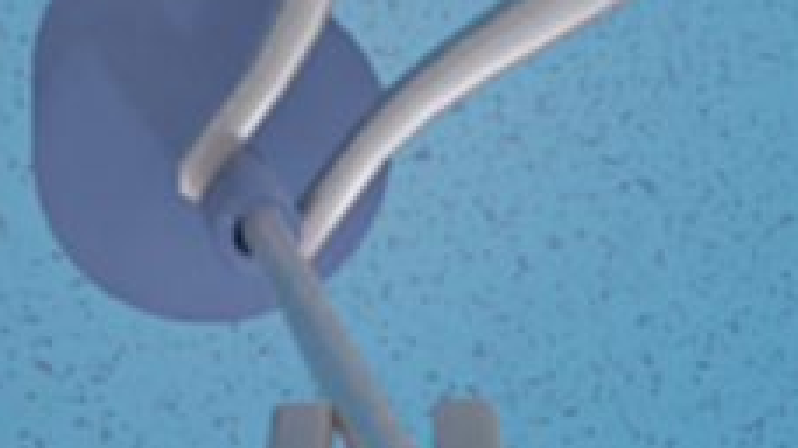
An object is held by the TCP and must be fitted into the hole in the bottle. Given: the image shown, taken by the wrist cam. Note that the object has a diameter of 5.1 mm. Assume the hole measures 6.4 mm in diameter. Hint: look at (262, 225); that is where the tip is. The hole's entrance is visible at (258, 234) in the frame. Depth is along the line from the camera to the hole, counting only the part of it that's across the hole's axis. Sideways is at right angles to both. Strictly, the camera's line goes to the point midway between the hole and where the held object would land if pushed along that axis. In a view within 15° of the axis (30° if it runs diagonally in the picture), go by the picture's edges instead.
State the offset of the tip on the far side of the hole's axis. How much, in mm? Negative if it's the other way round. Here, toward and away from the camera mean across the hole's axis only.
-1.0

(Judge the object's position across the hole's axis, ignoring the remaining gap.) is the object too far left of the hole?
no

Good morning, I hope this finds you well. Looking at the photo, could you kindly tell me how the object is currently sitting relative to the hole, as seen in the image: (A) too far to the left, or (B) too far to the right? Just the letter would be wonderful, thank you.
B

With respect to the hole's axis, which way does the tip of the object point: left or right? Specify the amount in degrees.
0.0°

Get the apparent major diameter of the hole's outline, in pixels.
53 px

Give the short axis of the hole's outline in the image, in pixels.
49 px

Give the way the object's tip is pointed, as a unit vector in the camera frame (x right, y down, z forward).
[-0.24, -0.27, 0.93]

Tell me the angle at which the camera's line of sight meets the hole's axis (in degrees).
19.8°

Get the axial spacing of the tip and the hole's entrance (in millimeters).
0.2 mm

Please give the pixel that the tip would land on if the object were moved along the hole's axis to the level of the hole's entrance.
(261, 224)

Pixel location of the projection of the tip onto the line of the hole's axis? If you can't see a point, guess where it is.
(258, 235)
